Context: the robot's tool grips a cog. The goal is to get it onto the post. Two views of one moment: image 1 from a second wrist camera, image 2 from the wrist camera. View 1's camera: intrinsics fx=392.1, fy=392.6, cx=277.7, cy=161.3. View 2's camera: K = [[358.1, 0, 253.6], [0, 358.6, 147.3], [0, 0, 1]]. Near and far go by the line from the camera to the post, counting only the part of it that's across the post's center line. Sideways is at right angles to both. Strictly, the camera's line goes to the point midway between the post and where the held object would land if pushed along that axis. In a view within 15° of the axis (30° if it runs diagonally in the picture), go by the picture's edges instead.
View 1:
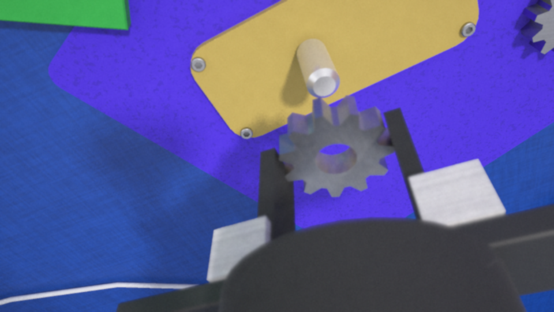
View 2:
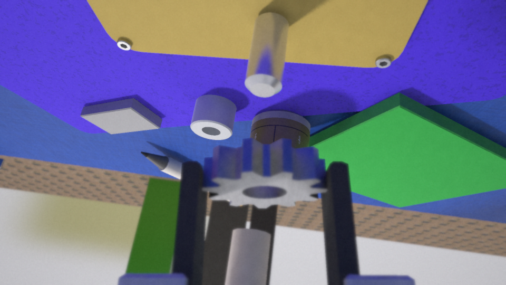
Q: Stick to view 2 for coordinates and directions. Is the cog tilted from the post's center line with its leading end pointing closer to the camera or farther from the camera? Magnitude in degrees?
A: farther, 0.8 deg
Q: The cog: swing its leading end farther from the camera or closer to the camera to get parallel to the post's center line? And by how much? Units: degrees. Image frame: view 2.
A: closer, 0.8 deg
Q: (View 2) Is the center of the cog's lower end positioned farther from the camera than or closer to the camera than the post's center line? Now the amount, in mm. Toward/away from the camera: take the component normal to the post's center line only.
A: closer, 3.2 mm
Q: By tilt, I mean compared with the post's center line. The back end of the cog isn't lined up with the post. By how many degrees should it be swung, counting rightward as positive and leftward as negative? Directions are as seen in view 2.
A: -6.9°
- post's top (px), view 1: [324, 86]
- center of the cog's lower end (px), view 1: [333, 140]
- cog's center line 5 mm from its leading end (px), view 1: [334, 151]
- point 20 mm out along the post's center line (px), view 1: [336, 118]
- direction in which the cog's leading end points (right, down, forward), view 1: [0.00, -0.70, 0.72]
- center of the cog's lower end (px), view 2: [264, 163]
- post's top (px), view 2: [262, 90]
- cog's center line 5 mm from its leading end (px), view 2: [264, 179]
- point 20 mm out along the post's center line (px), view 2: [254, 147]
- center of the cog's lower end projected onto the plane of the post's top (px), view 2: [273, 86]
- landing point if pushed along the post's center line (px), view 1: [317, 96]
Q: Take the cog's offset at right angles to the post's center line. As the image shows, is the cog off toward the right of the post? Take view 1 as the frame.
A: No
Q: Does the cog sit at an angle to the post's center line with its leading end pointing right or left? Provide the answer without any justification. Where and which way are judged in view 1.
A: right
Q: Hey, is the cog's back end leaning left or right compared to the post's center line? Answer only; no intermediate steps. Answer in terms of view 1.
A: left
